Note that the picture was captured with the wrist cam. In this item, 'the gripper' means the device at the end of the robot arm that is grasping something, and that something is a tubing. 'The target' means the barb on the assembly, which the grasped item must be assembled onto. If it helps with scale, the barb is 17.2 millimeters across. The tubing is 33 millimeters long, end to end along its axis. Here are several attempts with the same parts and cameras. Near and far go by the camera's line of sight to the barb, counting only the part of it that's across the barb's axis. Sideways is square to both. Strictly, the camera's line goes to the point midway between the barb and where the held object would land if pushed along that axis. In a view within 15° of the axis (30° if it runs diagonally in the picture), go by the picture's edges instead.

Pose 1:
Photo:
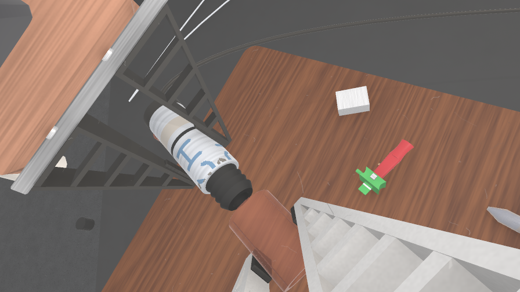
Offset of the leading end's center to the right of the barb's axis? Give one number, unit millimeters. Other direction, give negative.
0.0
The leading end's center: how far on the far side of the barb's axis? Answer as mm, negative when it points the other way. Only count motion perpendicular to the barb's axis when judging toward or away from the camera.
0.0
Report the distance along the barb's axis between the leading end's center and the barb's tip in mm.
5.7 mm

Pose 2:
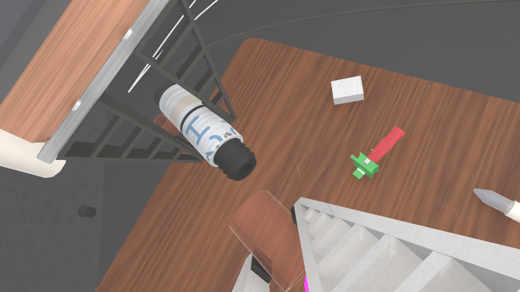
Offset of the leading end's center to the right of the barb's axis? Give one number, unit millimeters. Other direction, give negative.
-10.7
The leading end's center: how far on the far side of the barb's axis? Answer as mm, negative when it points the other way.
-7.4
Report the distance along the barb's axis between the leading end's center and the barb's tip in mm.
17.3 mm

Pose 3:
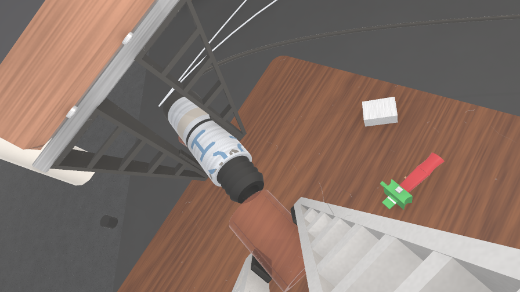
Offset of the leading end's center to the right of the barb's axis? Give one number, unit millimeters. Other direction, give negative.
-4.9
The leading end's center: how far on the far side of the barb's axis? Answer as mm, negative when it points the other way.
3.4
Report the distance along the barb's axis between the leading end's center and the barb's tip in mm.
3.8 mm

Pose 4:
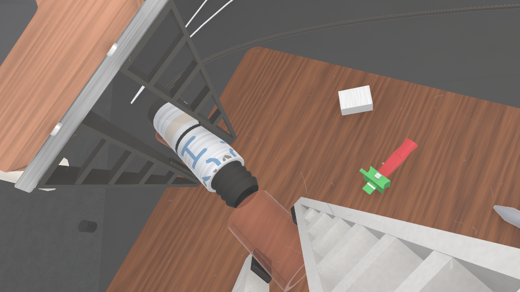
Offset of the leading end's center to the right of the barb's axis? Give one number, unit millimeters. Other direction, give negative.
-3.4
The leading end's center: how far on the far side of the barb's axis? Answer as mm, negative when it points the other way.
2.5
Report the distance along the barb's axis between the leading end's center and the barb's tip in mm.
3.8 mm

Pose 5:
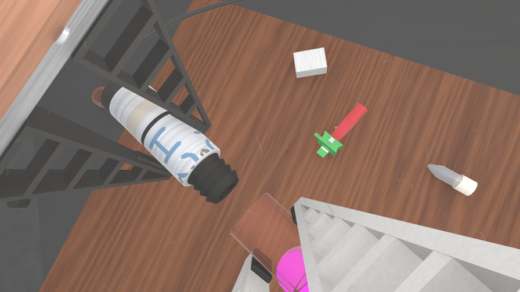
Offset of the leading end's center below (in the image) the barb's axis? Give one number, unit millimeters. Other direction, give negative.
0.2
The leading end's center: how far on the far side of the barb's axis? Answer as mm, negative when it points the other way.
4.7
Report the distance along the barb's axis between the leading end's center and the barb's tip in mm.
11.9 mm

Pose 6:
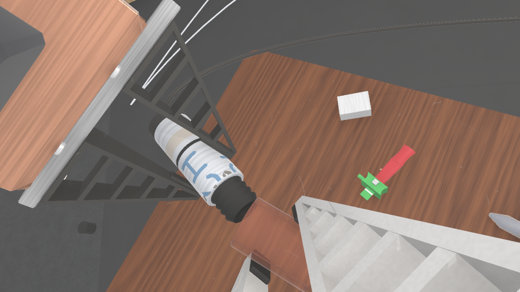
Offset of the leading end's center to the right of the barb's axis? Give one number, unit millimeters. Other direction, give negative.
-2.9
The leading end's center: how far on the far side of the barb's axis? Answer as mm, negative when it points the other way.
-6.3
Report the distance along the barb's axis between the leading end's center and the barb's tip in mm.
4.8 mm
